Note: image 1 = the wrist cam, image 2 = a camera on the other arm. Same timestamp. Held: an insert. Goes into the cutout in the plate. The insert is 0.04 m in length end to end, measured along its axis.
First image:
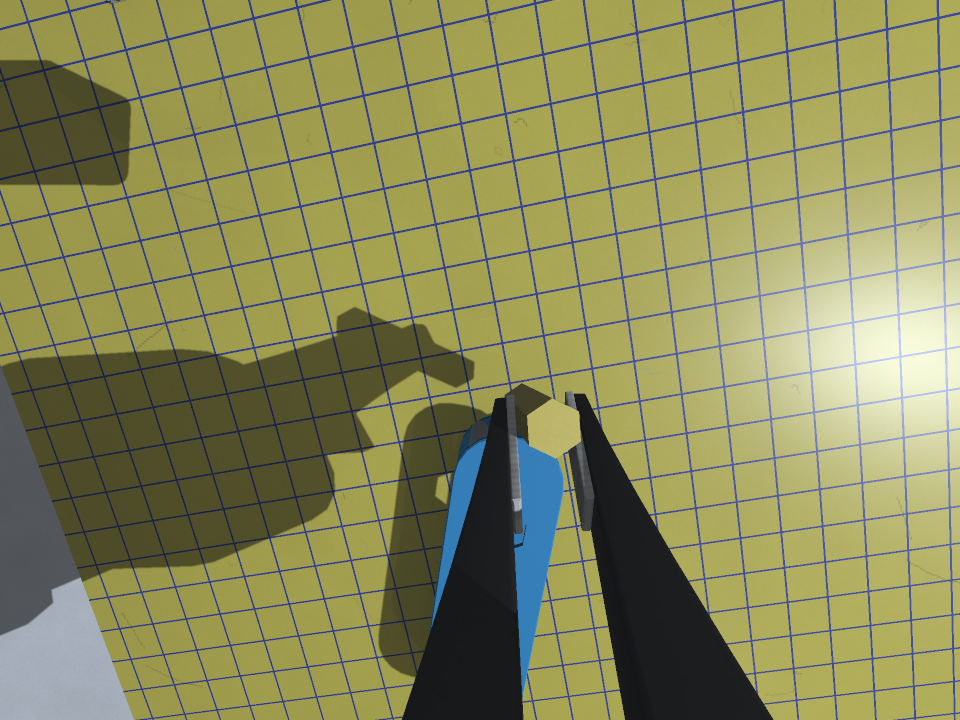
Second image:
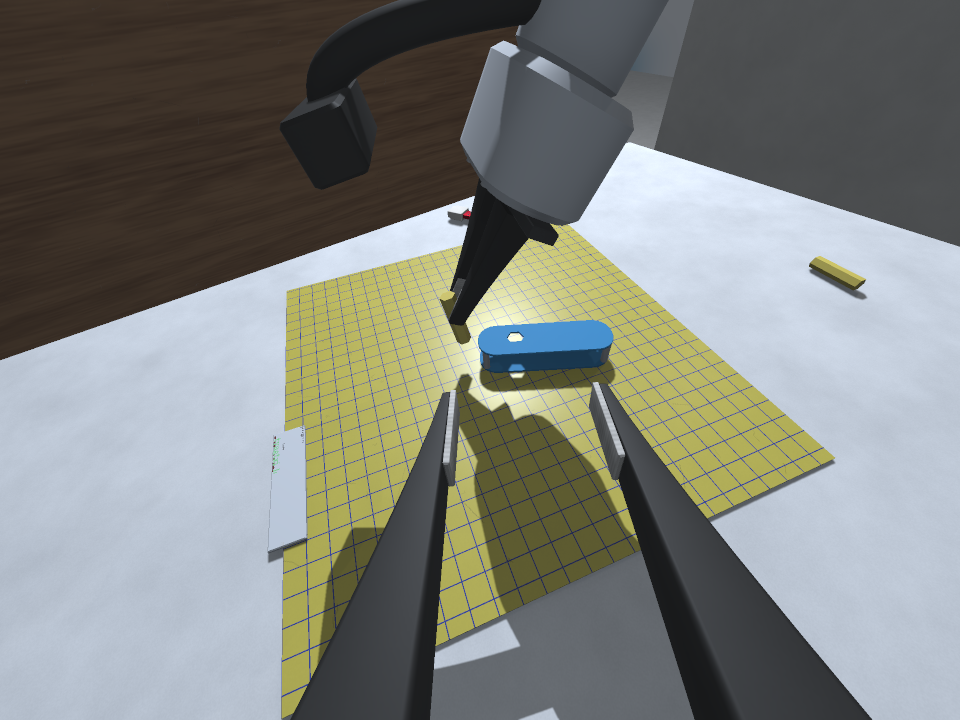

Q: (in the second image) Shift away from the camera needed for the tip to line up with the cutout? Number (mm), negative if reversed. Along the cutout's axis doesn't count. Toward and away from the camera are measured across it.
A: 0
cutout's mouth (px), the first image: (504, 532)
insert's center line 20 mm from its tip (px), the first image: (535, 414)
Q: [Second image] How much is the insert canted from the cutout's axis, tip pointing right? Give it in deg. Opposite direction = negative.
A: 10
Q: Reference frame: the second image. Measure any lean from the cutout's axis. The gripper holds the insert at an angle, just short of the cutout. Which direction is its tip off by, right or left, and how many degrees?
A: Right, 10 degrees
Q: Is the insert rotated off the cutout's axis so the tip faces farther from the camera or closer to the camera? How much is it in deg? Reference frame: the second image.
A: 5° closer
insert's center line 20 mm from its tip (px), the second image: (456, 318)
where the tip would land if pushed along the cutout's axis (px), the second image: (464, 341)
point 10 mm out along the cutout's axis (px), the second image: (515, 327)
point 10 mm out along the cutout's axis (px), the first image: (505, 552)
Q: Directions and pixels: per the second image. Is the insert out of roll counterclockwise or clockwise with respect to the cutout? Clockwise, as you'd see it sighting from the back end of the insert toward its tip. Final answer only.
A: counterclockwise
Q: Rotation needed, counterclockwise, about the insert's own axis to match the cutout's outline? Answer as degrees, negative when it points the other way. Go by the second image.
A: -13
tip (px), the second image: (464, 339)
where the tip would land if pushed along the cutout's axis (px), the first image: (522, 402)
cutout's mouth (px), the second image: (515, 337)
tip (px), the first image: (523, 404)
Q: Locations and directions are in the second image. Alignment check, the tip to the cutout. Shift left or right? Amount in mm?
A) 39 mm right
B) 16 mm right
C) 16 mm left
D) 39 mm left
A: A
